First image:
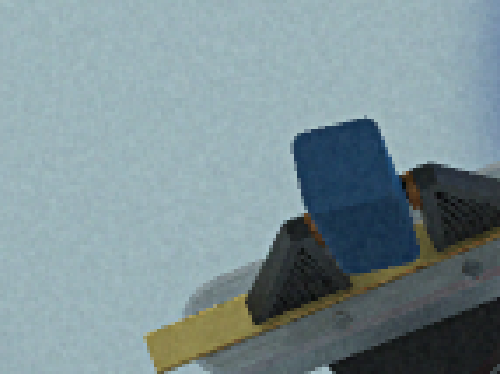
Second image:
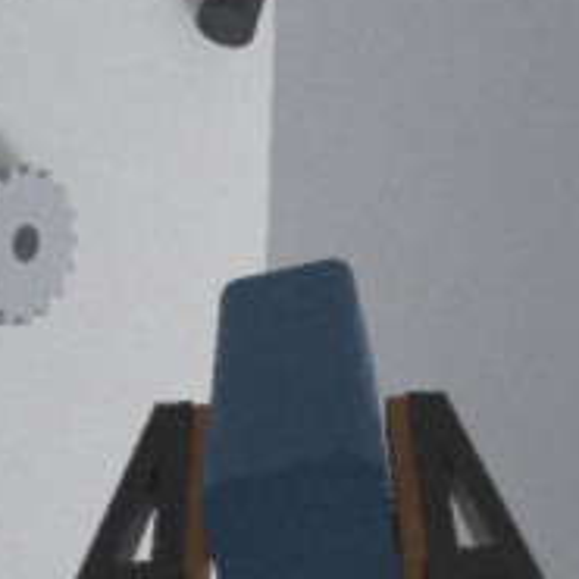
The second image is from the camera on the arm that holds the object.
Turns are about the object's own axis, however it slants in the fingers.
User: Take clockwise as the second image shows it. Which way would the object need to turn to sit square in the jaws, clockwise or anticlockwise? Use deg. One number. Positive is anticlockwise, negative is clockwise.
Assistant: -11
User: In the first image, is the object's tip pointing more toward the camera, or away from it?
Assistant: Toward
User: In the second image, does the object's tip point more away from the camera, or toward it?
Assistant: Away
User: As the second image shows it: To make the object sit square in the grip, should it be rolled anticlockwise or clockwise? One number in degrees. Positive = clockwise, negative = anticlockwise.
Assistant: 11
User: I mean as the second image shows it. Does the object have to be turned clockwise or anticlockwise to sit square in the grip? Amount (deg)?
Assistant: Clockwise, 11°
